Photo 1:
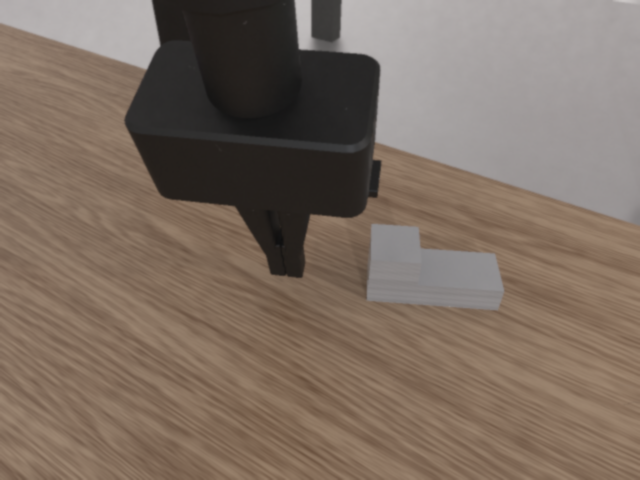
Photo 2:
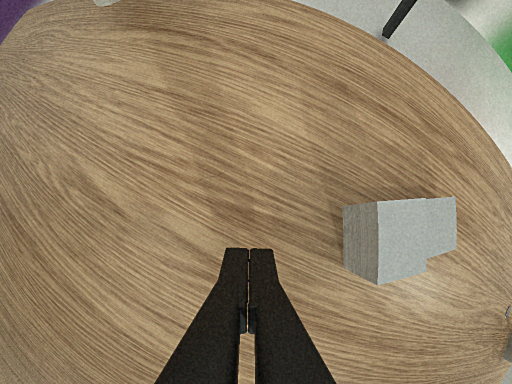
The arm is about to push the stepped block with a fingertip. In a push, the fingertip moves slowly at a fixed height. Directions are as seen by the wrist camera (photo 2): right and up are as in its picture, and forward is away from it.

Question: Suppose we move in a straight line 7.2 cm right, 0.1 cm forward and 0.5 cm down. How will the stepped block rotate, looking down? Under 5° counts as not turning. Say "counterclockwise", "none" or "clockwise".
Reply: counterclockwise
